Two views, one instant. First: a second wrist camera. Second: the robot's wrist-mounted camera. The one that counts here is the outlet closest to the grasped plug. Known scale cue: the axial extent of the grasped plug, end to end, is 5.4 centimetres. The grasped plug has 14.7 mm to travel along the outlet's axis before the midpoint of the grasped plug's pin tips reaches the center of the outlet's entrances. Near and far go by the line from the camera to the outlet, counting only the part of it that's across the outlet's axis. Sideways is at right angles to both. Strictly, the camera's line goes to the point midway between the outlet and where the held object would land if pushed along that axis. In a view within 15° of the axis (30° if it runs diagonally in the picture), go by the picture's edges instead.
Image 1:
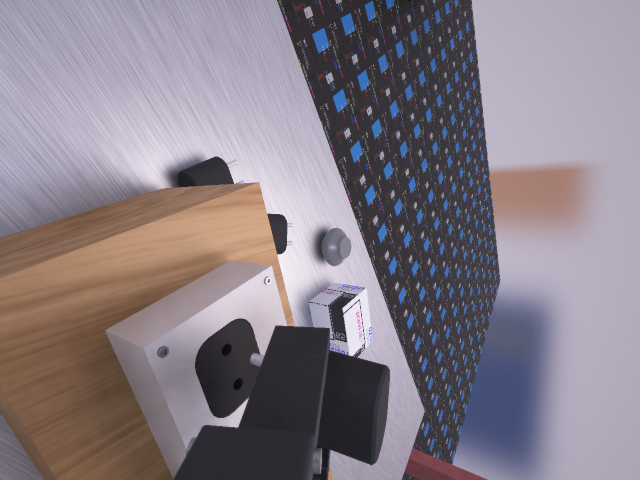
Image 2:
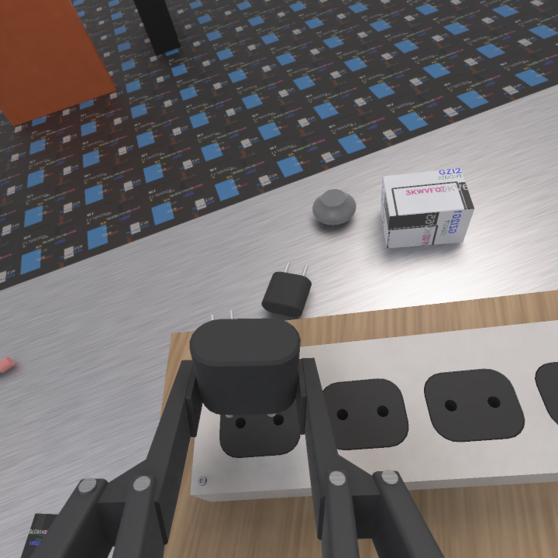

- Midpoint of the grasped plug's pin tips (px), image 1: (254, 375)
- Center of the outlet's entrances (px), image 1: (232, 367)
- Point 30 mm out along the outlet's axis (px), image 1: (282, 387)
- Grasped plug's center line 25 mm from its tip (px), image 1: (309, 392)
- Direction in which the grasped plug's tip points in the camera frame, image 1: [-0.92, -0.14, 0.36]
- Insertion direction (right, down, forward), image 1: [-0.80, -0.05, 0.60]
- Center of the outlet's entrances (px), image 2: (259, 421)
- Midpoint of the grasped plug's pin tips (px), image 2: (250, 413)
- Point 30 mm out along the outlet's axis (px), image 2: (244, 402)
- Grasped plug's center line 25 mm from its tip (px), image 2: (248, 383)
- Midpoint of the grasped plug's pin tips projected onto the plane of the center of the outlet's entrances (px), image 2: (257, 422)
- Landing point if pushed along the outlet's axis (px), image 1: (231, 365)
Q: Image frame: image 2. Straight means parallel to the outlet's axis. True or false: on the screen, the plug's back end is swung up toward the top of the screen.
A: True
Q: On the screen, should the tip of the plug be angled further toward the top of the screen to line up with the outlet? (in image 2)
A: Yes
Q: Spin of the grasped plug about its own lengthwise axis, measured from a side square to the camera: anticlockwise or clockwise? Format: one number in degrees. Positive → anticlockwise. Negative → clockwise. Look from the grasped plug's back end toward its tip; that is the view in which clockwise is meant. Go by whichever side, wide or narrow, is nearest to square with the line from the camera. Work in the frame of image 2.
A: -5
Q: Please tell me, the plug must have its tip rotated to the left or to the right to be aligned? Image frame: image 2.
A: To the right.
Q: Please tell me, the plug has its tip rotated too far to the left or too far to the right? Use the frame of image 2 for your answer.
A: Too far to the left.
